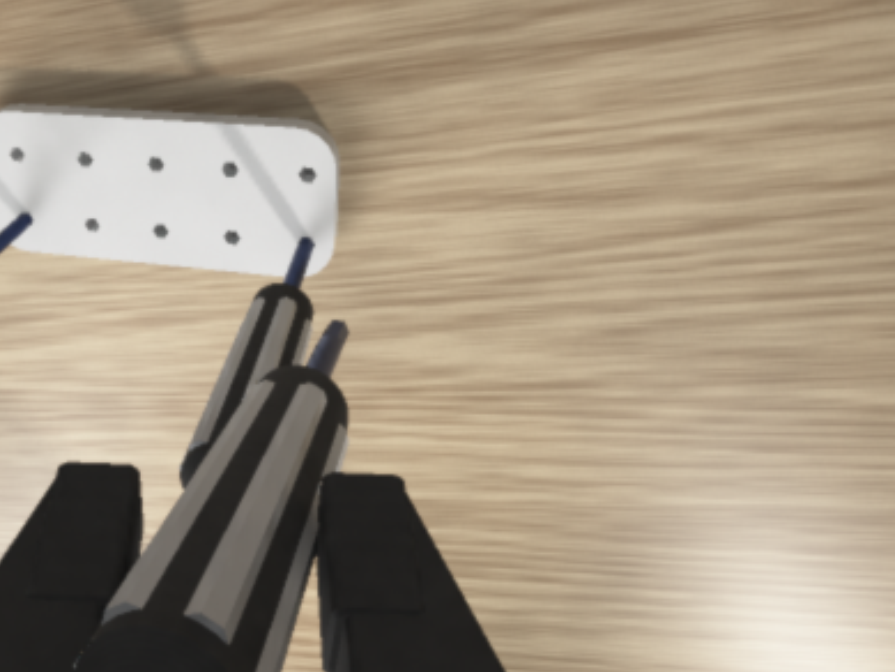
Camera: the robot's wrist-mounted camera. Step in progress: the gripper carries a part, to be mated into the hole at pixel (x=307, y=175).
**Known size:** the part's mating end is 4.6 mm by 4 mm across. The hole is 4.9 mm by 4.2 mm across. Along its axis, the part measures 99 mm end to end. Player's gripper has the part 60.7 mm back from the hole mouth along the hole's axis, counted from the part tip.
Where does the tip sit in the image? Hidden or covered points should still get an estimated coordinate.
[337, 329]

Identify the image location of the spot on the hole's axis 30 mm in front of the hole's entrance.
[286, 224]

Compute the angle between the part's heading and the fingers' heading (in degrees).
27°

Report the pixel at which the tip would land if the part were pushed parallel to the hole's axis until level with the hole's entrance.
[367, 202]

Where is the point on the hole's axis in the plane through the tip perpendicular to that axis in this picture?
[257, 292]

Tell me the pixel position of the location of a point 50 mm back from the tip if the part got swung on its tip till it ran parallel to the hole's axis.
[291, 528]

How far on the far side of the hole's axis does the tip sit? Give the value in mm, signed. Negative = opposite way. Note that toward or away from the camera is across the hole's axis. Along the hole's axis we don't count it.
2.3

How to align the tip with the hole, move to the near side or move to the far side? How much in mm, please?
Near side, 2.3 mm

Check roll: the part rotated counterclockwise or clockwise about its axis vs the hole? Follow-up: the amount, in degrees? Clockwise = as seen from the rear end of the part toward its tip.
Hard to tell from this view: somewhere between 7° clockwise and 26° counterclockwise. I'd look again from closer, or from another side.

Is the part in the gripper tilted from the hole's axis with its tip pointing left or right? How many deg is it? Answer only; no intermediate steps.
Right, 5°

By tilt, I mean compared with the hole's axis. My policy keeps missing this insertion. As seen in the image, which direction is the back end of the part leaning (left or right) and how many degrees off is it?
Left, 5 degrees

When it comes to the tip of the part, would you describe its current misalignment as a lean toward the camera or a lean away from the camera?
Away
